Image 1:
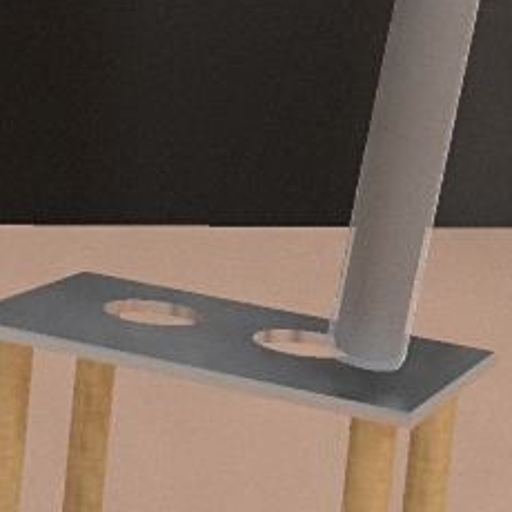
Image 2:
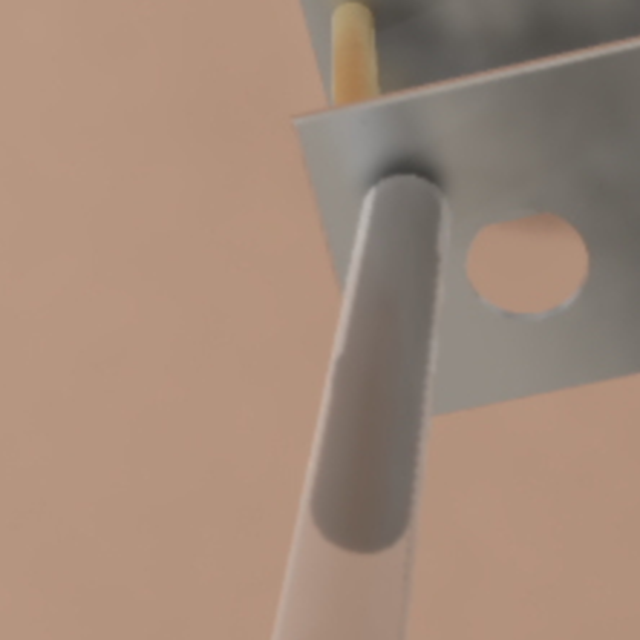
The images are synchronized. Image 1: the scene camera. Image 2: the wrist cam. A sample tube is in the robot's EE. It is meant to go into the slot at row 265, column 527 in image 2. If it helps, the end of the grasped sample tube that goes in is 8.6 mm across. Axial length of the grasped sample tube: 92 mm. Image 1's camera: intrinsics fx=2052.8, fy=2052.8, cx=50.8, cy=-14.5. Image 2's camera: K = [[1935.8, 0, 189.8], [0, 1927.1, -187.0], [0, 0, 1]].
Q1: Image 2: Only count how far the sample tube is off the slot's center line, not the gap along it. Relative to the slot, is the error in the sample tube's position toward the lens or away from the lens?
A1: Toward the lens

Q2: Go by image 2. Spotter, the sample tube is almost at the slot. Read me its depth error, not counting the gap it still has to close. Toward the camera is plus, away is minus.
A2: +8 mm

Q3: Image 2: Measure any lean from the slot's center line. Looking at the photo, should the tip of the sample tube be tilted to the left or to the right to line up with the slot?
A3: To the left.

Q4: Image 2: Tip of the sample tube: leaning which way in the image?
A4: Right

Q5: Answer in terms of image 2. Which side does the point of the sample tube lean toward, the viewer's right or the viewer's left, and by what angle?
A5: The viewer's right, 6°

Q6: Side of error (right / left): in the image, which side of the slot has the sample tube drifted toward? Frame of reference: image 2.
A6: Left

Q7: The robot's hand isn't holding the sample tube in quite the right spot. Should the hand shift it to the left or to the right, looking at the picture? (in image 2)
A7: It should shift it to the right.
